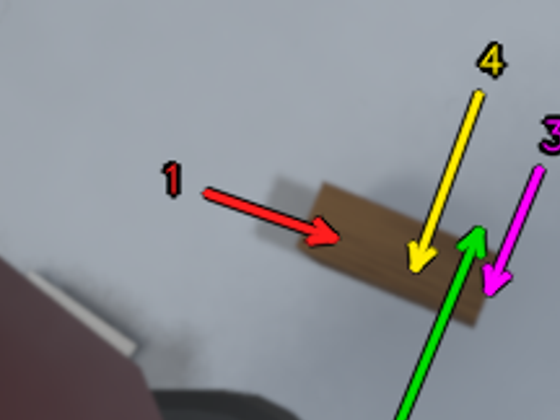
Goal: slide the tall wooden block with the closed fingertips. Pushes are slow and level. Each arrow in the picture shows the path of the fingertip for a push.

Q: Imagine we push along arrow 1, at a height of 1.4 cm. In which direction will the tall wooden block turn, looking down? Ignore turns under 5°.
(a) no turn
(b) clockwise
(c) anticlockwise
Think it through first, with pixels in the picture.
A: The push goes from (207, 193) to (333, 237).
In the picture, it goes mostly right.
The center of mass is at (403, 260). Projected to the push's height, it's at (406, 264).
The push's line passes through the center of mass.
Pushing right, through the center of mass, slides it with almost no turn.
Answer: a
